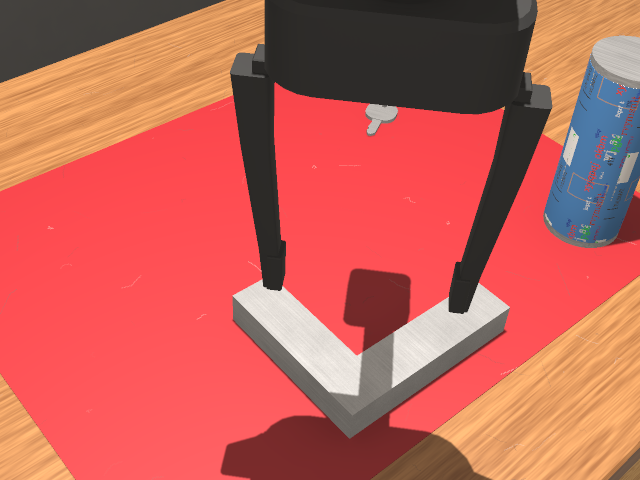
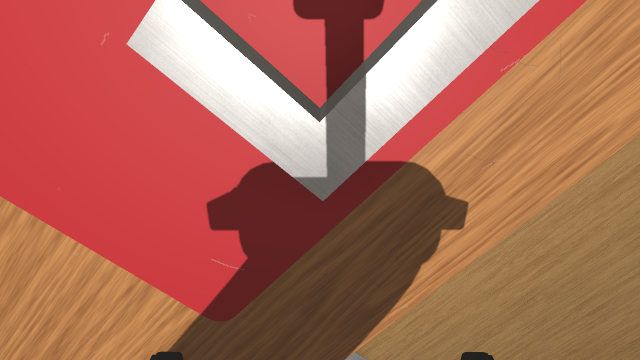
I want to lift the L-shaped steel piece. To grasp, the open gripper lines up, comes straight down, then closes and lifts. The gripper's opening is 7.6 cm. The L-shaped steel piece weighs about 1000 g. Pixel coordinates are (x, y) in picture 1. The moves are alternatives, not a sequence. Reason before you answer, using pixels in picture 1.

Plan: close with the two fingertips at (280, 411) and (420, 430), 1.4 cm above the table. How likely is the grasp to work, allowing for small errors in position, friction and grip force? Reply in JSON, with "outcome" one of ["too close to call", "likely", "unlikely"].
Way in: clear.
The fingers overlap it by 0.7 cm from their tips.
They meet a corner or a slope.
That's too steep for friction to hold.
Answer: {"outcome": "unlikely"}

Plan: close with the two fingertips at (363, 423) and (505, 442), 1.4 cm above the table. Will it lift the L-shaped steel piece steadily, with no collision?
Way in: a finger hits the L-shaped steel piece at (352, 415).
Answer: No.
